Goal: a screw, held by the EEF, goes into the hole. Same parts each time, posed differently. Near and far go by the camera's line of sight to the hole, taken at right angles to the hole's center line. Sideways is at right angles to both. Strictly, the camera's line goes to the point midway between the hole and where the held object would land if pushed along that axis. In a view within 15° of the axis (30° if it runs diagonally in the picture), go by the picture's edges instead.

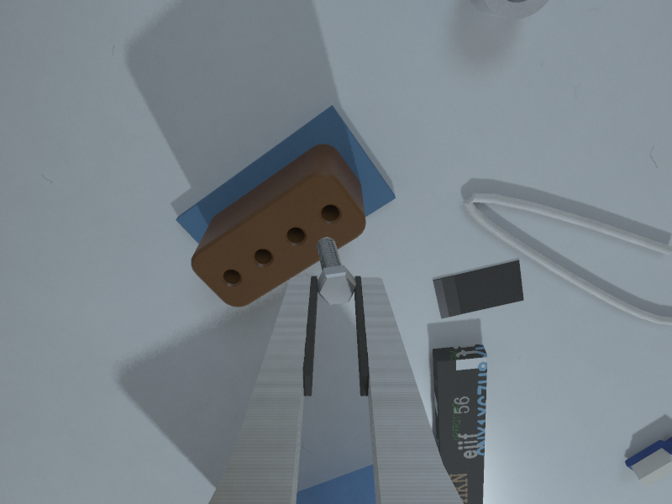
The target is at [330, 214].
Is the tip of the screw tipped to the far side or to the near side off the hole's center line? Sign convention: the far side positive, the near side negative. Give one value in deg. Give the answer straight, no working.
2
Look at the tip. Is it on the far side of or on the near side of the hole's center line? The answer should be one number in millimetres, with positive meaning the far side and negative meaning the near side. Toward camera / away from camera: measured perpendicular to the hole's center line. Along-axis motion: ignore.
-1.8

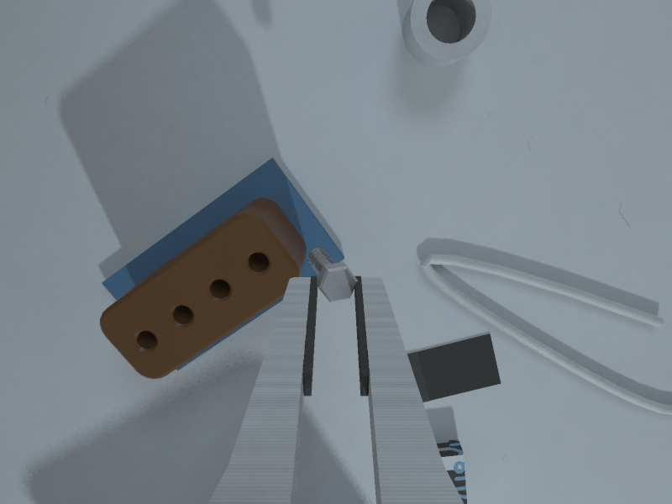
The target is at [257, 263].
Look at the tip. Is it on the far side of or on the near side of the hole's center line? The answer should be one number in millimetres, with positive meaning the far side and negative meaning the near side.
-9.4

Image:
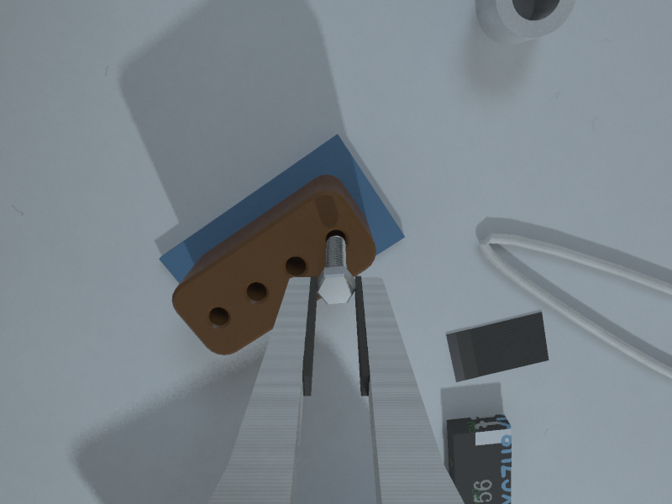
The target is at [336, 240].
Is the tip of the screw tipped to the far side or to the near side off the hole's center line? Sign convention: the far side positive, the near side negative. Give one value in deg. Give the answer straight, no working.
-12
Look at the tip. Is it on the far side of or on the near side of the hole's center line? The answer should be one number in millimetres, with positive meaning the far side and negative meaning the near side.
-0.1

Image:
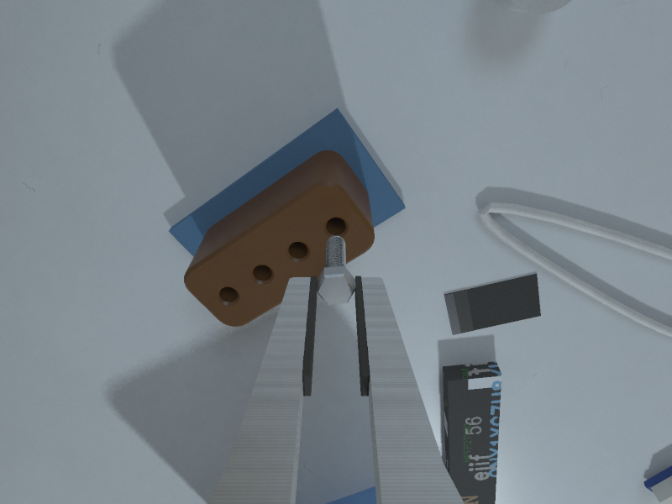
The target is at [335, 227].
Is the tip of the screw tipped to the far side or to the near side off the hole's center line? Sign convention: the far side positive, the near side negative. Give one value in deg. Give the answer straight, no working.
0
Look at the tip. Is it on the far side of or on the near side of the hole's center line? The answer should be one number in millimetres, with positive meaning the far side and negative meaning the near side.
0.0

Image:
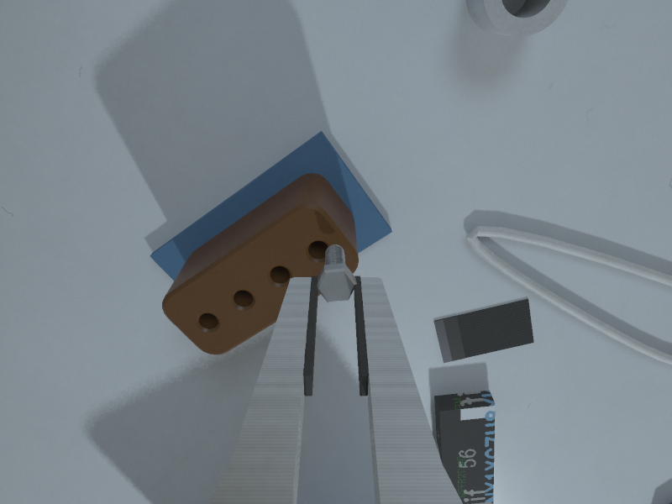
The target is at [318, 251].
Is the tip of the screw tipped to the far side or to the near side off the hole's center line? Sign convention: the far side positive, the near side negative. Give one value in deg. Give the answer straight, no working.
6
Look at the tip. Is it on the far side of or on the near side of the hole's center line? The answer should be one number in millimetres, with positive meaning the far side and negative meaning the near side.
-1.2

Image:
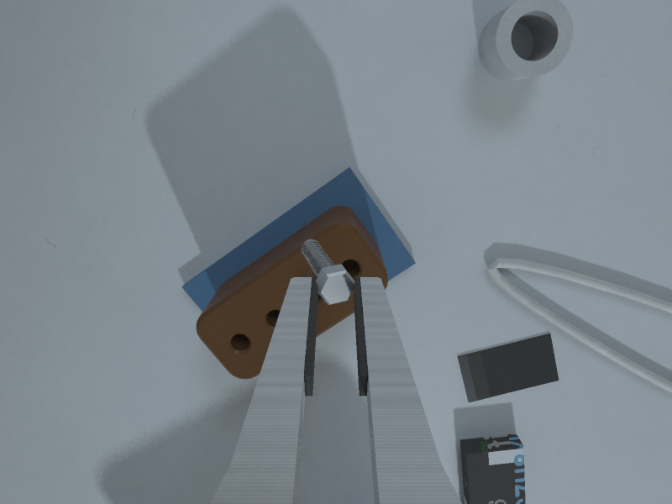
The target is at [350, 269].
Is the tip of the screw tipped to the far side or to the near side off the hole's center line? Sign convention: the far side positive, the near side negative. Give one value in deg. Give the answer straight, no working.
-10
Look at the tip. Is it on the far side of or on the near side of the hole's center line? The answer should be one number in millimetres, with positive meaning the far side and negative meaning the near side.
-9.9

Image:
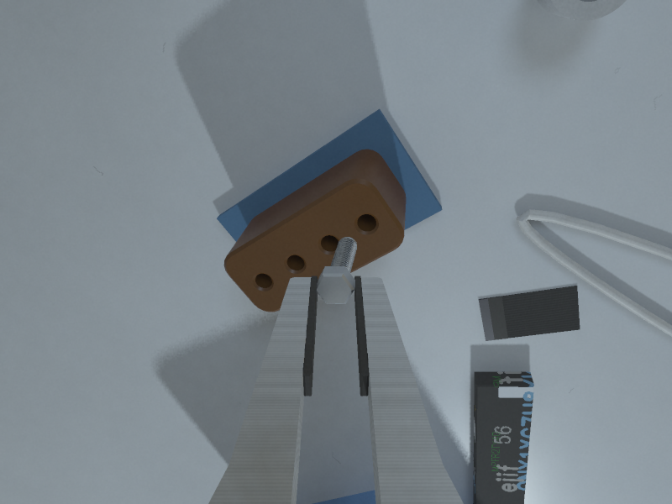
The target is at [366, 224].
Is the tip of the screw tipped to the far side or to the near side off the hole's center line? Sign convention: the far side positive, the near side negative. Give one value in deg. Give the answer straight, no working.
1
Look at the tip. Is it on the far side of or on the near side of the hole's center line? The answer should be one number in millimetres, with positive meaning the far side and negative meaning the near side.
-0.5

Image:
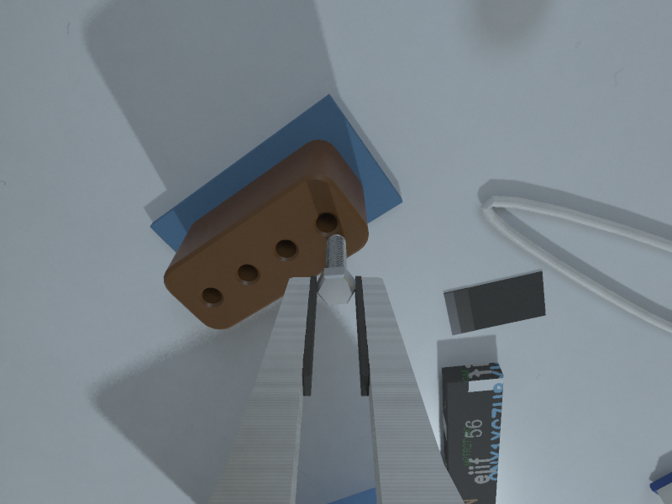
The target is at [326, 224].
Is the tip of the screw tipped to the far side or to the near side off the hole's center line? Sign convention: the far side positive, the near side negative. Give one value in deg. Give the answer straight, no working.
0
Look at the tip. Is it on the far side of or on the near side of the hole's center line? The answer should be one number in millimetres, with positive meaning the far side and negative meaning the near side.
5.8
